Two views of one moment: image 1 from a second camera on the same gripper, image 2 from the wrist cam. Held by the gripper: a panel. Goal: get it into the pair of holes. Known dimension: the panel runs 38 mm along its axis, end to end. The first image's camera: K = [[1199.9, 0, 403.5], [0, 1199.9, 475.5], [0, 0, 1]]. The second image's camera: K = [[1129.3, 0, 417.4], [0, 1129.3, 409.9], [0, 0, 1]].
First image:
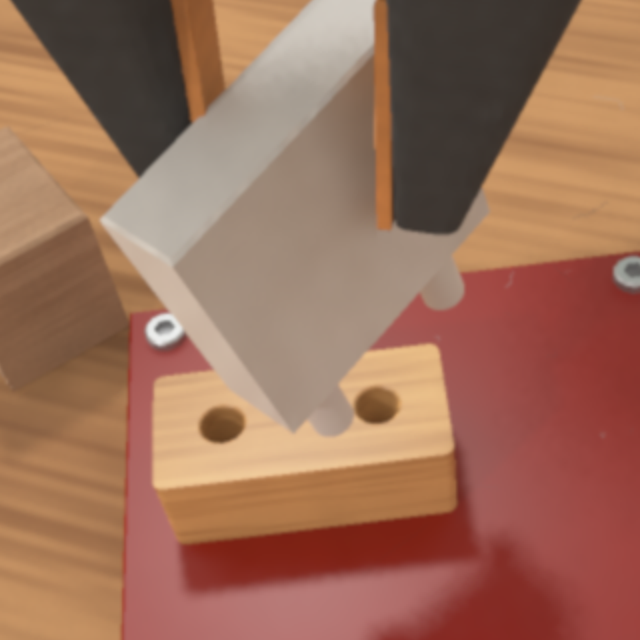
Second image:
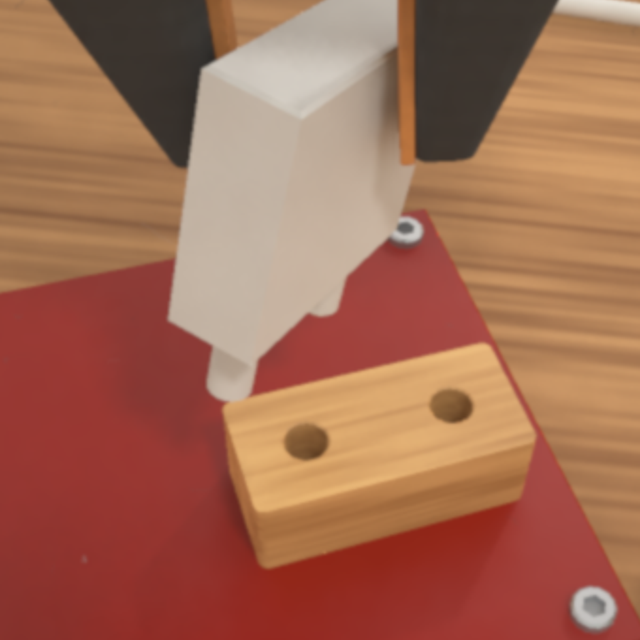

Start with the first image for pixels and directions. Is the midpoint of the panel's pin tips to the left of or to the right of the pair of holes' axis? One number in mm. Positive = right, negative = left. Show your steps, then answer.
Tip at x=390, y=357, pair of holes at x=299, y=414
Gap along the axis ≈ 13.6 mm
Pushed straight in, it lands at x=398, y=429
Its miss has a component of 95.2 px right
Scale that way ≈ 8.42 px/mm
Offset = 95.2 / 8.42 = 11.3 mm
Answer: 11.3

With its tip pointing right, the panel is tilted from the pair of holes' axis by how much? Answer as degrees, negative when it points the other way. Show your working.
Tip at x=390, y=357
30 mm back along its center line: x=293, y=173
If it were straight, that would be at x=366, y=141
The difference has a component of 76.5 px left
At about 11.43 px/mm, that's 76.5 / 11.43 = 6.7 mm
Its tail end leans asin(6.7 / 30) = 13° that way, so its tip points right
Answer: 13

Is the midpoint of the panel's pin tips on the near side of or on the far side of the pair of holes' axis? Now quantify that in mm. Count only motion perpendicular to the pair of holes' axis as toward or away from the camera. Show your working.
The first image: tip at x=390, y=357, pair of holes at x=299, y=414
The second image: tip at x=275, y=345, pair of holes at x=379, y=422
Let g be the gap along the axis, d the offset away from the first image's camera, and s the offset to the right in the first image
s ≈ 11.3 mm
In the first image it looks 3.9 mm out along the axis: 0.61 g + 0.79 d - 0.05 s = 3.9
In the second image it looks 7.8 mm out along the axis: 0.6 g - 0.72 d - 0.34 s = 7.8
Solving: g = 13.6 mm, d = -4.8 mm
Answer: Near side, 4.8 mm

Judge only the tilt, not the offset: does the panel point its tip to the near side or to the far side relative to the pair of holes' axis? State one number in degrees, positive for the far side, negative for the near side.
3

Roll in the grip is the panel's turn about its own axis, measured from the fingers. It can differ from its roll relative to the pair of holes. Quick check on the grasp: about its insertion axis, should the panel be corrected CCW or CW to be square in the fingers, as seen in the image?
CCW

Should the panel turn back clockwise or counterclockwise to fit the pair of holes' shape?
clockwise

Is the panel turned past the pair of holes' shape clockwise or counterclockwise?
counterclockwise
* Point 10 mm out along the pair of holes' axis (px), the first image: x=287, y=361
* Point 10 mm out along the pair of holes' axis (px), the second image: x=383, y=370
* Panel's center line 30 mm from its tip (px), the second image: x=327, y=110
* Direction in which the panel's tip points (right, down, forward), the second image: [-0.25, 0.70, 0.67]
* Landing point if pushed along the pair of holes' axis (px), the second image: x=278, y=419
